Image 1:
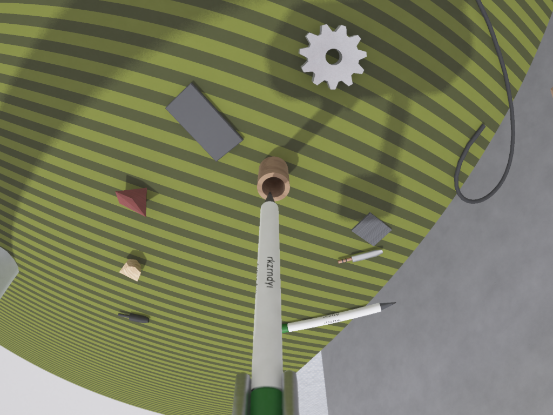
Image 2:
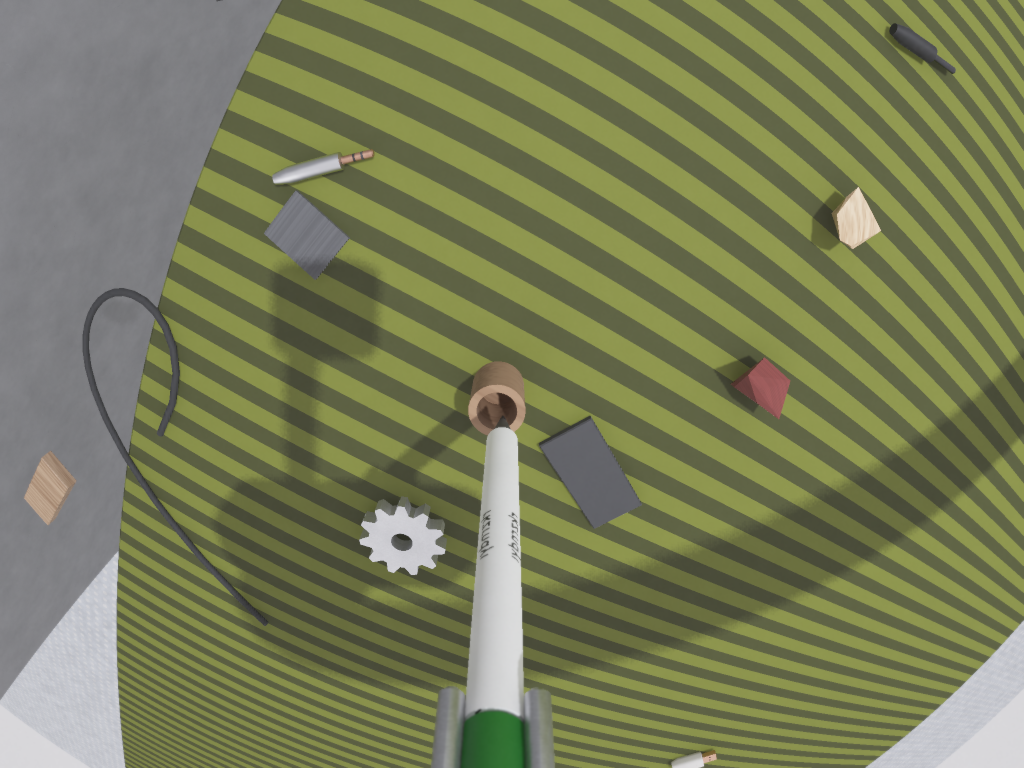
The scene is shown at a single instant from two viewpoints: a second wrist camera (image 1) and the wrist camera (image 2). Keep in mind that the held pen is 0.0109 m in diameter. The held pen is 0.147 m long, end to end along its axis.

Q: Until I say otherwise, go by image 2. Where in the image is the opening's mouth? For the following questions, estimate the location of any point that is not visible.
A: (496, 411)
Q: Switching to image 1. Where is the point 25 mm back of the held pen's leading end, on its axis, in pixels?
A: (269, 213)
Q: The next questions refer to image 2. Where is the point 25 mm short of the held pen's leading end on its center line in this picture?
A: (501, 447)
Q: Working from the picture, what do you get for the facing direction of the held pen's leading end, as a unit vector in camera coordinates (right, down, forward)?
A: [0.00, -0.37, 0.93]
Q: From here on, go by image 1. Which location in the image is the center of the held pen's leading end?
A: (269, 192)
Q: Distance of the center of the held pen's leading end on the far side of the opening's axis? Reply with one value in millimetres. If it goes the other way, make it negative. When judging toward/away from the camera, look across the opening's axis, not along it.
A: 0.6
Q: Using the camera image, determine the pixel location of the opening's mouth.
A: (273, 187)
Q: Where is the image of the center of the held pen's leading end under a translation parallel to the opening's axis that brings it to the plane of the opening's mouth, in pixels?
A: (270, 188)
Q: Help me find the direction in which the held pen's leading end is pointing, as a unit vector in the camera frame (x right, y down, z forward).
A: [-0.01, -0.54, 0.84]
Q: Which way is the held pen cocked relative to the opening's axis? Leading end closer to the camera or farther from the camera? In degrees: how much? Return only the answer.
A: 0°
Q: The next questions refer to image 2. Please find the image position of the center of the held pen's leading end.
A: (502, 416)
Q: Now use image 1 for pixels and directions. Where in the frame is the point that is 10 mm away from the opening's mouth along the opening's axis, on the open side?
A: (273, 194)
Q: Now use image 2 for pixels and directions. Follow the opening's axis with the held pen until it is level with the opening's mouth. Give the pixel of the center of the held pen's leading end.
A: (503, 410)
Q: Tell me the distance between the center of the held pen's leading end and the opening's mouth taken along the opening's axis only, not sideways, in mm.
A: 5.7
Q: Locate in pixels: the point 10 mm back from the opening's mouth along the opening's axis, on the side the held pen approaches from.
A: (496, 422)
